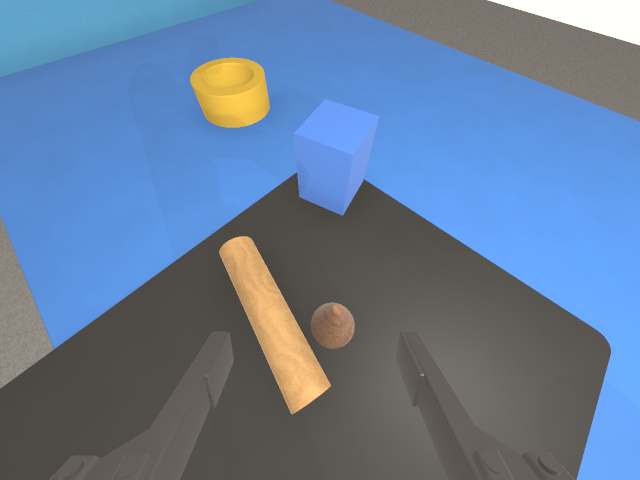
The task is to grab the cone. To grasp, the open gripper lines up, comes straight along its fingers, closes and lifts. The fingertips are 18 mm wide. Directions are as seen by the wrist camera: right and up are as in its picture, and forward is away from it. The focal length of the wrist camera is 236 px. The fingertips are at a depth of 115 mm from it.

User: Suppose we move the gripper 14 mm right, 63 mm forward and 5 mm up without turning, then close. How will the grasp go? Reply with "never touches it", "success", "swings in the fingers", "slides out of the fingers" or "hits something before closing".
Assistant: success

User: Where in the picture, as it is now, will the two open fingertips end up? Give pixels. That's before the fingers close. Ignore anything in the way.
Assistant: (282, 301) and (388, 301)

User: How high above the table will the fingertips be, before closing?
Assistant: 57 mm

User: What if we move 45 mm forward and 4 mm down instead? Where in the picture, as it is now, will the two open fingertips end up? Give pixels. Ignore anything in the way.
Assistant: (256, 322) and (375, 322)

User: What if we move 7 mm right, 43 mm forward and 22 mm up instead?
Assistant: (267, 283) and (387, 284)
